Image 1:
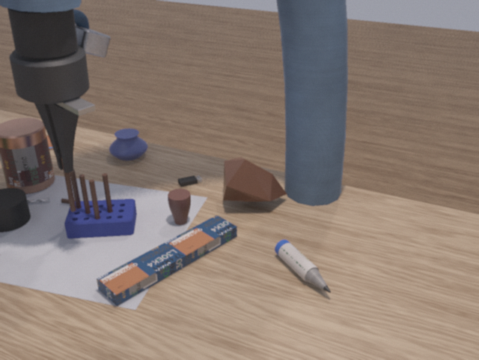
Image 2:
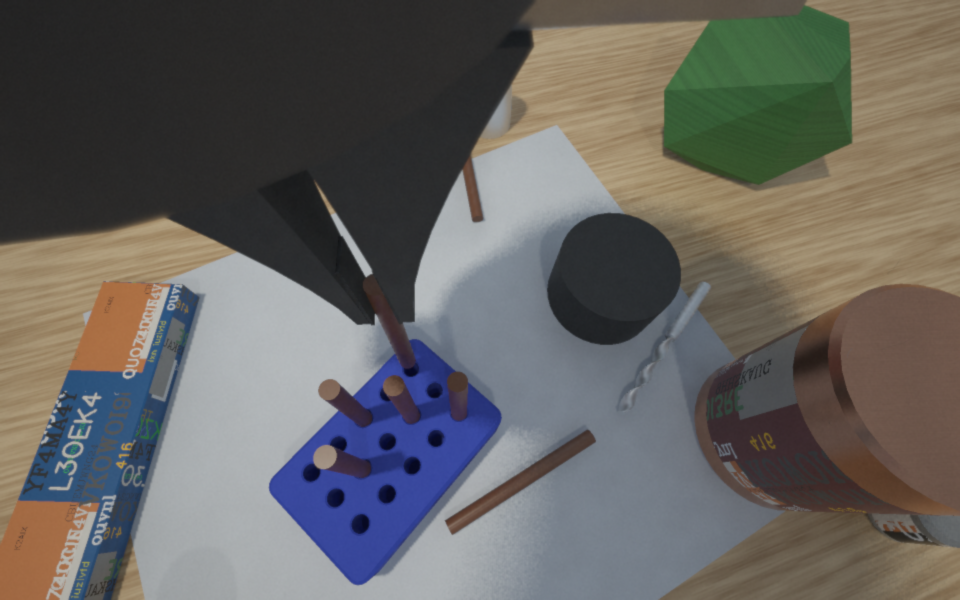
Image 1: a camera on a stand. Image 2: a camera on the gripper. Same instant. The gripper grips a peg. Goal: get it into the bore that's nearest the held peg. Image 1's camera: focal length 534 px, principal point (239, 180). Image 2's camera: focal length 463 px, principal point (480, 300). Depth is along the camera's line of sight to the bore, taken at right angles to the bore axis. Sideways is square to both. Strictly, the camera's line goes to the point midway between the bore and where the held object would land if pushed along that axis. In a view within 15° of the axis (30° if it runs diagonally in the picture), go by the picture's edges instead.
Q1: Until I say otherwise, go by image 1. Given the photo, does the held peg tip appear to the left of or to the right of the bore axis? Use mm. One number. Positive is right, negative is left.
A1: 0

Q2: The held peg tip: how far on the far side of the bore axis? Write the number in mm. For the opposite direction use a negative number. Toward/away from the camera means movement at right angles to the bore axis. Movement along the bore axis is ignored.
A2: 0

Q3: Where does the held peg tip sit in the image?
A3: (73, 210)

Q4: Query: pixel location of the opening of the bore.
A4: (75, 219)

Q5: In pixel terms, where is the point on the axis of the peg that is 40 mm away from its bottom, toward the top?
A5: (68, 180)

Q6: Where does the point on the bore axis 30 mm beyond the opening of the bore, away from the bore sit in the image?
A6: (70, 196)

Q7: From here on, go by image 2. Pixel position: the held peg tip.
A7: (407, 360)

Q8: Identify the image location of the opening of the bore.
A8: (411, 368)

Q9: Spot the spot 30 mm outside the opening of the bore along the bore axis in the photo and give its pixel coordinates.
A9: (402, 345)

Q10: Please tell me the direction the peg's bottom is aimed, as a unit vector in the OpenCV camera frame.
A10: [-0.03, 0.39, 0.92]

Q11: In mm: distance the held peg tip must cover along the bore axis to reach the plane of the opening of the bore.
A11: 12 mm

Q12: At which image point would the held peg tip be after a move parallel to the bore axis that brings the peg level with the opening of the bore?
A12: (410, 368)

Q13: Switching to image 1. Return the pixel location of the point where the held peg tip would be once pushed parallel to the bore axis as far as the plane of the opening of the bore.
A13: (75, 219)
